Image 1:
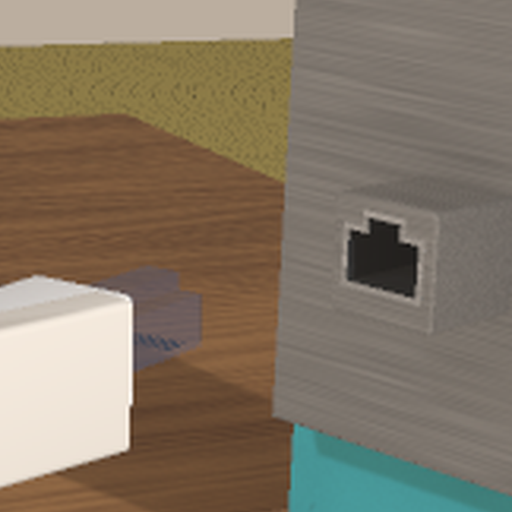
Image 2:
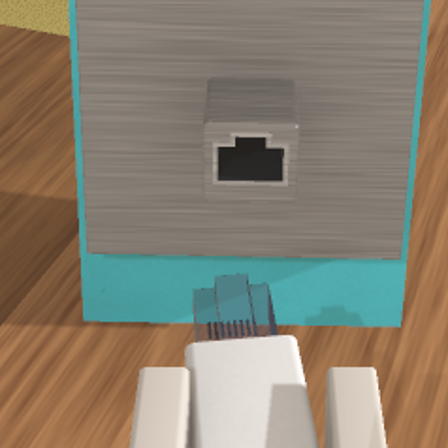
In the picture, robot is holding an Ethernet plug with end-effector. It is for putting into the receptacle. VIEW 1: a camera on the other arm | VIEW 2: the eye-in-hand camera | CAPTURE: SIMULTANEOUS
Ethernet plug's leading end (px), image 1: (163, 311)
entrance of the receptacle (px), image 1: (382, 263)
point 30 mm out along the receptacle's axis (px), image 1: (228, 298)
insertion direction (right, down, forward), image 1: [0.66, -0.09, 0.74]
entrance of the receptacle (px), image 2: (250, 164)
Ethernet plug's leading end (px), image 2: (230, 302)
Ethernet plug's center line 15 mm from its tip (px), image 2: (240, 373)
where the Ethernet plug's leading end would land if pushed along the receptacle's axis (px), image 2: (235, 167)
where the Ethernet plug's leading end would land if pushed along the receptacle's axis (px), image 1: (365, 265)
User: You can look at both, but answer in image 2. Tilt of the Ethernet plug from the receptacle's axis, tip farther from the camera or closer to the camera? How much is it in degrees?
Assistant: 2.3 degrees closer
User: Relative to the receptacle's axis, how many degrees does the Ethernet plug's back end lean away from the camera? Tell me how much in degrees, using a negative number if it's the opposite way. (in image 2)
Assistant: +2.3
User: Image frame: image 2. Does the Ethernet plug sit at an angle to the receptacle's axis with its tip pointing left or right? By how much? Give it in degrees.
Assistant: 6.8 degrees left
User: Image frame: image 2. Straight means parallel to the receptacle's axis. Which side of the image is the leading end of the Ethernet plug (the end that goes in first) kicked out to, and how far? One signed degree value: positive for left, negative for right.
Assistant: 6.8°
